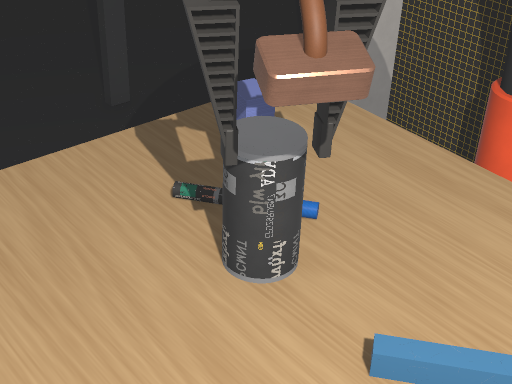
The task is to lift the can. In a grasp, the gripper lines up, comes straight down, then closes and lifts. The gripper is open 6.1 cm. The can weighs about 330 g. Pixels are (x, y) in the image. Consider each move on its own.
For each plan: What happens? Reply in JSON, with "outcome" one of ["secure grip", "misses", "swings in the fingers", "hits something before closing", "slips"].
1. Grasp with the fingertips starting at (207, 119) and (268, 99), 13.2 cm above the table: {"outcome": "misses"}
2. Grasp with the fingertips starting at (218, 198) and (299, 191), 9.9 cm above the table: {"outcome": "misses"}
